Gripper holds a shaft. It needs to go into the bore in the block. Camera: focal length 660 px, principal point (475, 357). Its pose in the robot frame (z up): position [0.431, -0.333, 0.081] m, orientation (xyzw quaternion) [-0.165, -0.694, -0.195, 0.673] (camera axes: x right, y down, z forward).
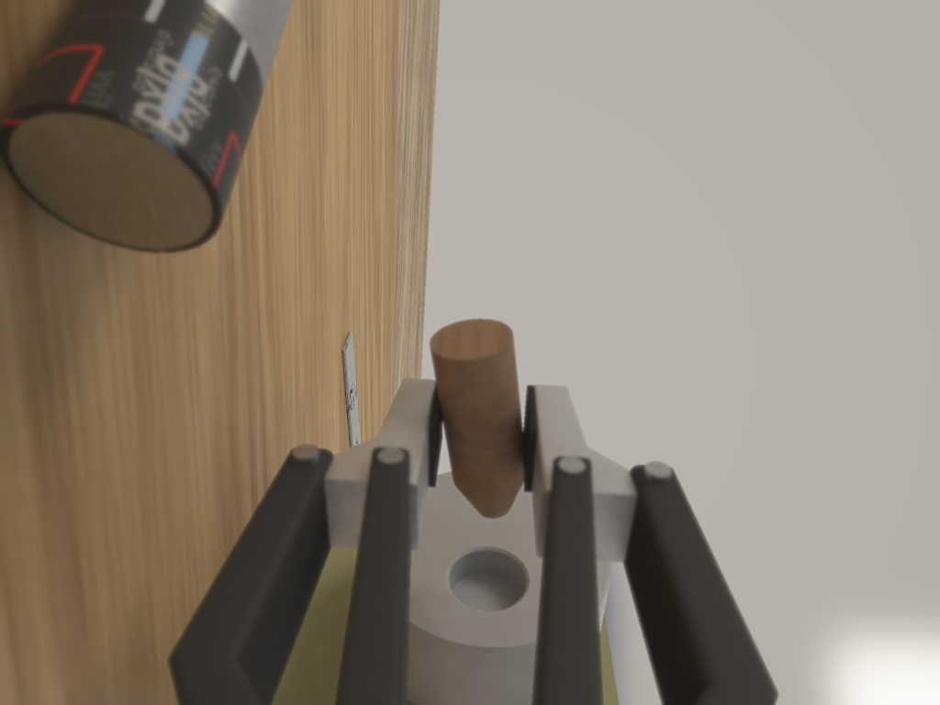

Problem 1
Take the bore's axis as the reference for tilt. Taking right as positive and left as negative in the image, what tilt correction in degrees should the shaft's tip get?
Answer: -9°
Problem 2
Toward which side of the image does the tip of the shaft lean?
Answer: Right
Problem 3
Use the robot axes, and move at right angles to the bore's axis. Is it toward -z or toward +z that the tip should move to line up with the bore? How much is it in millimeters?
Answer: 0.5 mm -z
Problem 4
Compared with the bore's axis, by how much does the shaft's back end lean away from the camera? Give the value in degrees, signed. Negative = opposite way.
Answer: -1
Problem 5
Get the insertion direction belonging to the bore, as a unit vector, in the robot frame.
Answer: [0.00, 1.00, 0.00]
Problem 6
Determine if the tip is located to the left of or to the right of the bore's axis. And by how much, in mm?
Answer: 0.5 mm right
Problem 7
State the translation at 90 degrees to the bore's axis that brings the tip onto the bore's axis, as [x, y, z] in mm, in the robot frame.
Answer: [0.0, 0.0, -0.5]
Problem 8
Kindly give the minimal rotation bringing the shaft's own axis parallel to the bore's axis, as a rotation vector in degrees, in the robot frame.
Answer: [-9, 0, -1]
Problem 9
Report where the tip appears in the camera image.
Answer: (494, 506)
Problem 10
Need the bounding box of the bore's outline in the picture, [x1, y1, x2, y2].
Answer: [448, 548, 526, 609]
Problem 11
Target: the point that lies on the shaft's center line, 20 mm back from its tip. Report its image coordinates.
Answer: (485, 439)
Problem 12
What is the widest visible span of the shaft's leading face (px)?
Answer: 34
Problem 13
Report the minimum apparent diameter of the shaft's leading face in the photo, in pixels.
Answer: 23
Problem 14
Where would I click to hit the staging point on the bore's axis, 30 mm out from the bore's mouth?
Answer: (493, 487)
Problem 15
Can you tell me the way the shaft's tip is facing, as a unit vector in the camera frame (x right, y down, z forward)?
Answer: [0.12, 0.86, 0.50]
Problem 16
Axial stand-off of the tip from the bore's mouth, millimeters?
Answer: 24.1 mm
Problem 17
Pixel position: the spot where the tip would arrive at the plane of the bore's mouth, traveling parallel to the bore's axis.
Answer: (489, 577)
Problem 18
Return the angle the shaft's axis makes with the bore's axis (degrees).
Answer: 9
